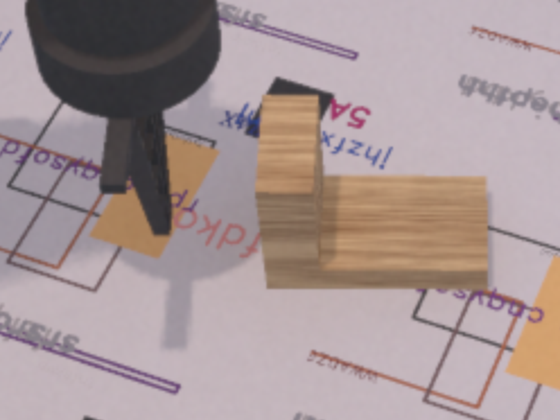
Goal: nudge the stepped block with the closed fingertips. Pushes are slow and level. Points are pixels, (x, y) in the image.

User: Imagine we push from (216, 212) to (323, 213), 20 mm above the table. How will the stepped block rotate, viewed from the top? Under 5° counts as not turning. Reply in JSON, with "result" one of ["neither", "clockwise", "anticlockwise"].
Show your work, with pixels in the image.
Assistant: In the image, it goes mostly right.
The center of mass is at (337, 208). Projected to the push's height, it's at (337, 213).
The push's line passes through the center of mass.
Pushing right, through the center of mass, slides it with almost no turn.
Answer: {"result": "neither"}
